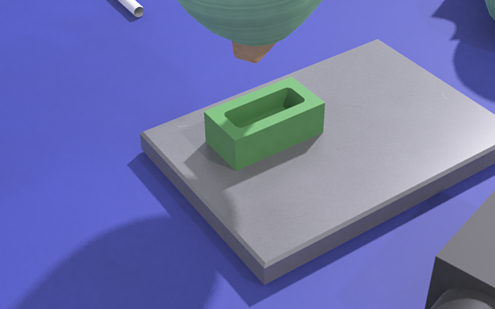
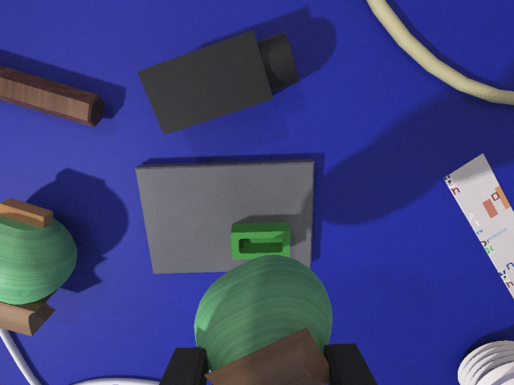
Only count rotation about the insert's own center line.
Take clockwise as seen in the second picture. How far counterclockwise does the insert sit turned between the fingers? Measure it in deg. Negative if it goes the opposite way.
+26
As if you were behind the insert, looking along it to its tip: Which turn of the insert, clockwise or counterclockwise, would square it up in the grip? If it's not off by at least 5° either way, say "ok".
Clockwise
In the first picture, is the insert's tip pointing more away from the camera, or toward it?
Away
